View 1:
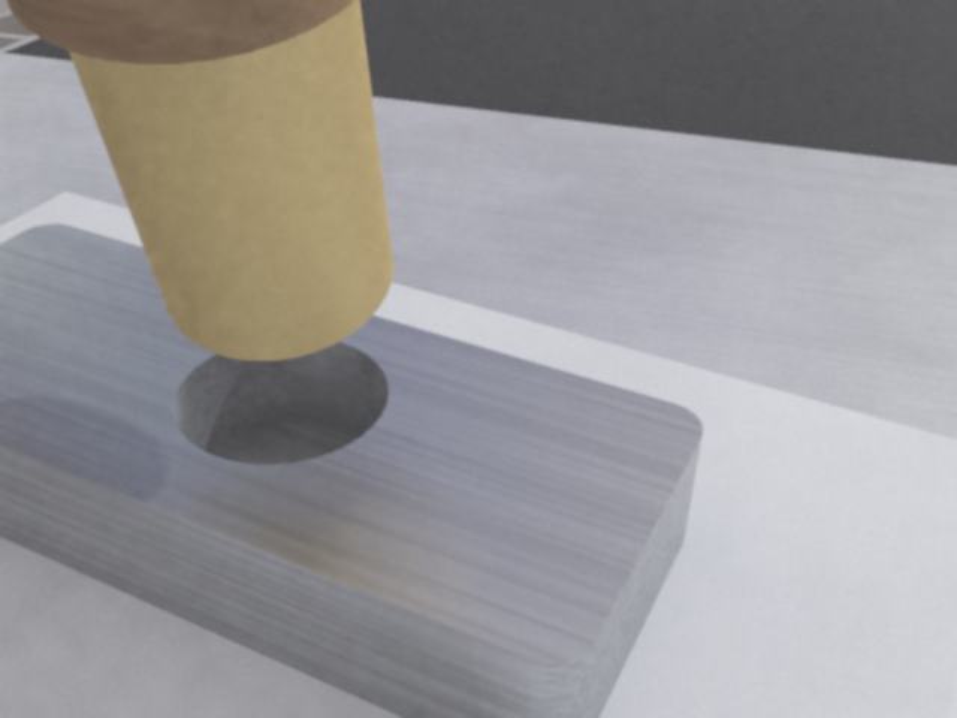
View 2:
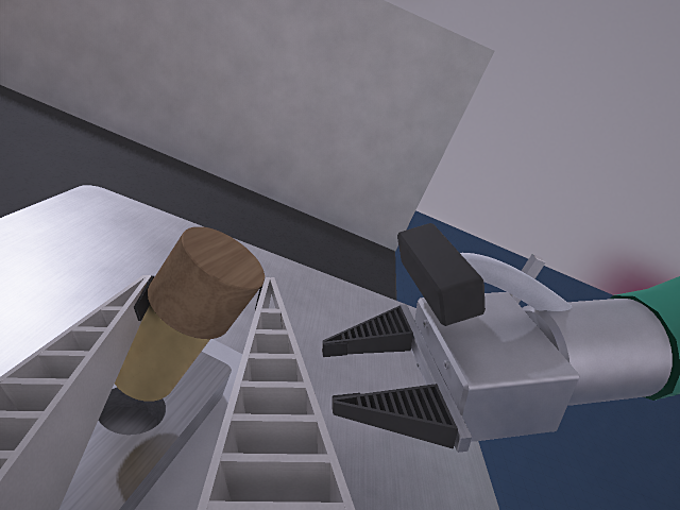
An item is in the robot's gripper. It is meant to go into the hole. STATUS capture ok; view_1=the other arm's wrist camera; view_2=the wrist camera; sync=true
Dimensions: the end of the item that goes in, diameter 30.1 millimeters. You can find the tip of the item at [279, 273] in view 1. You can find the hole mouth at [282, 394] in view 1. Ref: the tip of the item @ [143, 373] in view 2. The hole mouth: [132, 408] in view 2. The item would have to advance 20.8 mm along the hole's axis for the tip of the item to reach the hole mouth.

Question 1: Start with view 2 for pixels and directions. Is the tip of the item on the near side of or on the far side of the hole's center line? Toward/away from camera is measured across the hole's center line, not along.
far side
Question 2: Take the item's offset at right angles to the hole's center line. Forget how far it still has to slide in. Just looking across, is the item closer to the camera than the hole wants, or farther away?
farther away
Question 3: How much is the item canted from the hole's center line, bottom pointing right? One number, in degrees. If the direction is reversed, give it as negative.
-15
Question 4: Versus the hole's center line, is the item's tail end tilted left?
no
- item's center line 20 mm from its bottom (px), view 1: [249, 152]
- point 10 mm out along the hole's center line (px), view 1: [275, 336]
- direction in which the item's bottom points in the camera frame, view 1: [0.03, 0.64, 0.76]
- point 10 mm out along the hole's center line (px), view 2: [136, 393]
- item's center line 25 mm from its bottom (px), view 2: [169, 337]
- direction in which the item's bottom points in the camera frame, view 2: [-0.60, 0.73, 0.32]
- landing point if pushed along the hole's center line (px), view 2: [135, 405]
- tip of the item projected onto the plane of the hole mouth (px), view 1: [293, 399]
